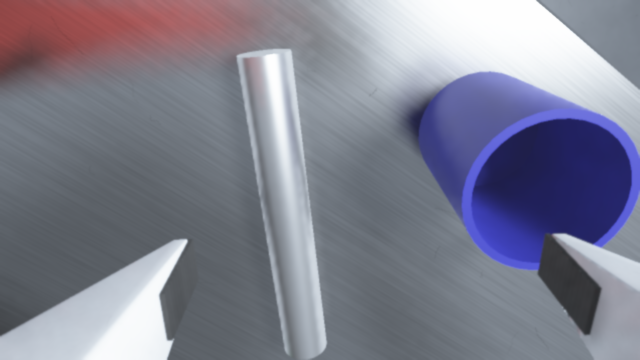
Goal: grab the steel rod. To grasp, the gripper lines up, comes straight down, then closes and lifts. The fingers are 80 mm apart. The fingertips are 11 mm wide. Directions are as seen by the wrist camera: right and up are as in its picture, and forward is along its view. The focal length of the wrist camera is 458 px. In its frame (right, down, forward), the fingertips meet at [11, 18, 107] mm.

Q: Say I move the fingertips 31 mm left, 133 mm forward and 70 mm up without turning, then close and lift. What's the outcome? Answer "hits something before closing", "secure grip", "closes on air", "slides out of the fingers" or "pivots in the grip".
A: pivots in the grip

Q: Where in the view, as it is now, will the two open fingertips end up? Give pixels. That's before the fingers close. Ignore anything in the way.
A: [204, 82] and [357, 79]

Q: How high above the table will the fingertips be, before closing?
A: 7 mm

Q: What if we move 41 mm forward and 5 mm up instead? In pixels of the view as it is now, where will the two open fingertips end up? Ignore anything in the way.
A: [230, 222] and [479, 218]
